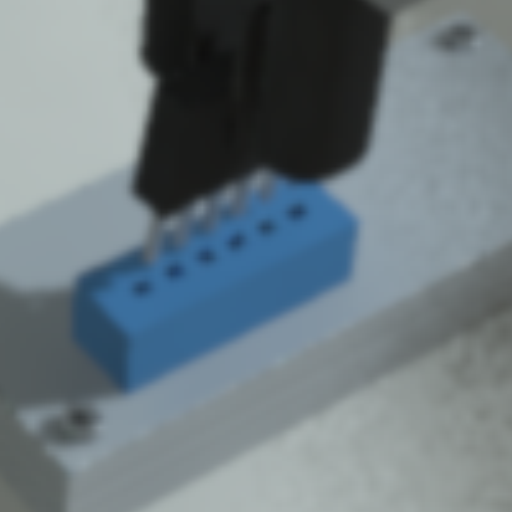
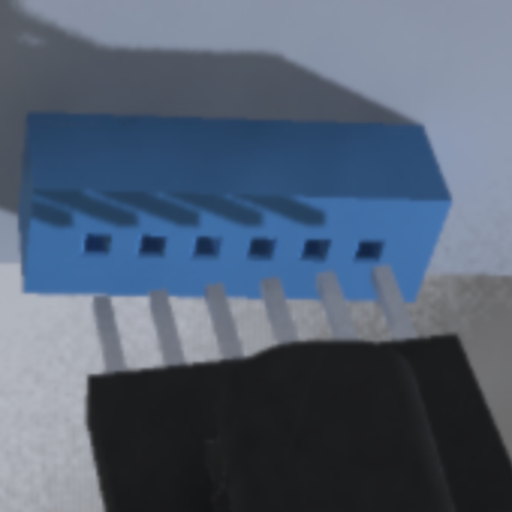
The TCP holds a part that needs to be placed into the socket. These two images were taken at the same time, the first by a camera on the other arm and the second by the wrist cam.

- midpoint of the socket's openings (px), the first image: [219, 248]
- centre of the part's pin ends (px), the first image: [222, 220]
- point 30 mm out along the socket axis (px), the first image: [237, 73]
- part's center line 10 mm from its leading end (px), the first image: [237, 164]
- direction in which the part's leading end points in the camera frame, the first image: [-0.18, 0.68, 0.71]
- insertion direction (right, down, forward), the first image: [-0.07, 0.69, 0.72]
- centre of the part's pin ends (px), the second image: [241, 286]
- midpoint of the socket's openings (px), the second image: [233, 248]
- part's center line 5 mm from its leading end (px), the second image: [254, 327]
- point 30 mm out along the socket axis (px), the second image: [288, 500]
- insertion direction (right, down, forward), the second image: [-0.05, -0.75, 0.66]
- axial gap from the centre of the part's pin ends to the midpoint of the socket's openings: 5.1 mm
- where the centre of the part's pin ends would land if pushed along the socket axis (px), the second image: [233, 249]
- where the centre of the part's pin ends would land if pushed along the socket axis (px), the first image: [220, 248]
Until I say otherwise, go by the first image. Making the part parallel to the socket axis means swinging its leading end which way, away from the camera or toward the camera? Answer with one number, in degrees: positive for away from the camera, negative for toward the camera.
1
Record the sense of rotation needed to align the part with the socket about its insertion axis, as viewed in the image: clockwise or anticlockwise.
clockwise
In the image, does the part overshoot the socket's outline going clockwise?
No.
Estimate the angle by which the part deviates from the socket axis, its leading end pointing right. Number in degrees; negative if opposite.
-6
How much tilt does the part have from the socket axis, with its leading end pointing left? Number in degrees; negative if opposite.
6
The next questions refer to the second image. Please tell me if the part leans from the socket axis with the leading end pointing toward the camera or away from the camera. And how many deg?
toward, 5°
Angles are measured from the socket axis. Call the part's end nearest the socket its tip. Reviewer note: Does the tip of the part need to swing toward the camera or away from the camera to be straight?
The tip needs to swing 5° away from the camera.
